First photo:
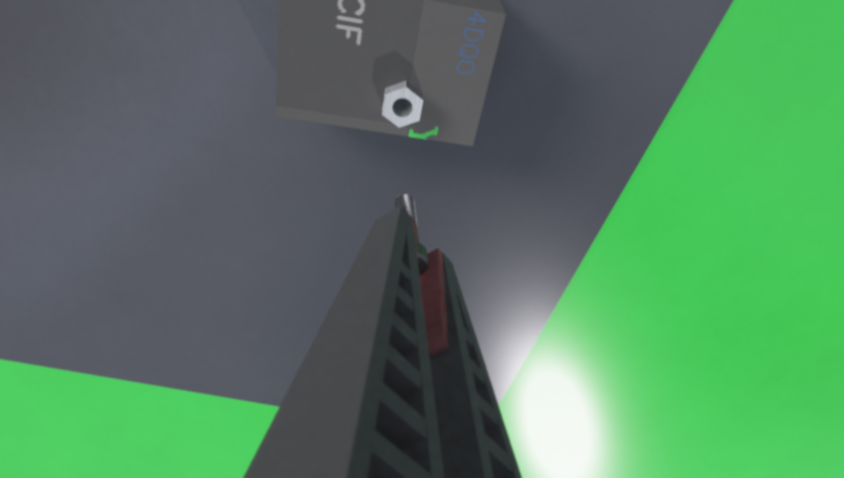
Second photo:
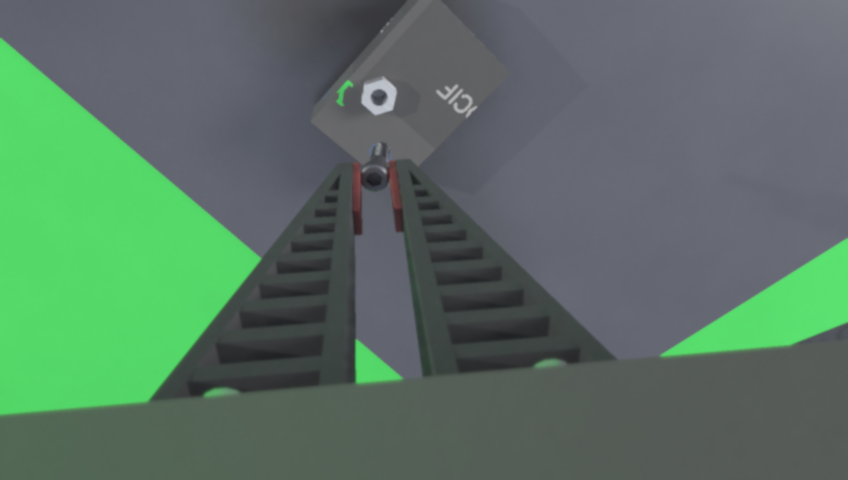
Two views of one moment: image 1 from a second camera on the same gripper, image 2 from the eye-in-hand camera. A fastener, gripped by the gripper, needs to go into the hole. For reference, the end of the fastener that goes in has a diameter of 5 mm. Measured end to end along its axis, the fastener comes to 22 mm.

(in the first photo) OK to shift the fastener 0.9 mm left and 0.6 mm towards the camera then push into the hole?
No. Tilt the fastener's rear end 4.0° left and 5.9° towards the camera, pivoting on its leading end. Then make that move, and push it straight in.
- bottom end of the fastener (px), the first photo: (404, 201)
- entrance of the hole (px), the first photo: (402, 107)
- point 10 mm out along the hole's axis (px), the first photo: (402, 121)
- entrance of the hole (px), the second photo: (379, 97)
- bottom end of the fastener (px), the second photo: (381, 149)
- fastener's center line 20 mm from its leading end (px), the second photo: (375, 175)
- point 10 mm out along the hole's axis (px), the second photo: (380, 105)
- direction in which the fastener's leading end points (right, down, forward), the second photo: [0.03, -0.48, 0.87]
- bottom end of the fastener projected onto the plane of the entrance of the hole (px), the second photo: (376, 98)
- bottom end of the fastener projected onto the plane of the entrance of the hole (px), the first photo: (405, 109)
